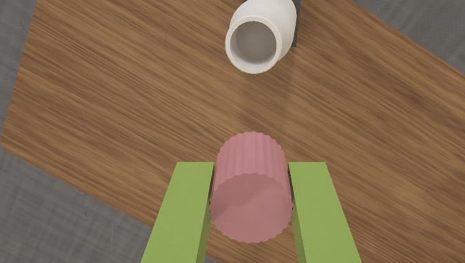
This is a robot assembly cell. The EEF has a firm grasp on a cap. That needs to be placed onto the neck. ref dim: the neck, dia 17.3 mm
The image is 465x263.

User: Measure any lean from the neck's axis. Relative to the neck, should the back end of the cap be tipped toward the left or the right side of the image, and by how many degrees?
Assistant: Toward the left side, 7 degrees
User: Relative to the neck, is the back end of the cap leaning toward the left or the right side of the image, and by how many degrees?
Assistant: Toward the right side, 7 degrees
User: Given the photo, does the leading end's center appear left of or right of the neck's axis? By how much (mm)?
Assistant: 12.0 mm right
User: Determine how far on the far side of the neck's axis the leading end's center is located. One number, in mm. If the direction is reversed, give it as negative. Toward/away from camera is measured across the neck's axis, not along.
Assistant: 32.7
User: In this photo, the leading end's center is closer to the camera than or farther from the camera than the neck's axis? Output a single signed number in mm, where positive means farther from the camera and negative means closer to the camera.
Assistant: 32.7
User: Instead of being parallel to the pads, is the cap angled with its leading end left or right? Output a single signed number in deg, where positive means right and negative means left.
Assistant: 0
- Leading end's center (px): [251, 163]
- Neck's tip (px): [253, 45]
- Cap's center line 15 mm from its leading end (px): [251, 187]
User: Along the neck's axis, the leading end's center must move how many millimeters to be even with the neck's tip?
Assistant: Hard to tell when looking along the axis: probably 0 to 12 mm. A side view would help.
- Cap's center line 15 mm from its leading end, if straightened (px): [244, 187]
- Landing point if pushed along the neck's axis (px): [254, 150]
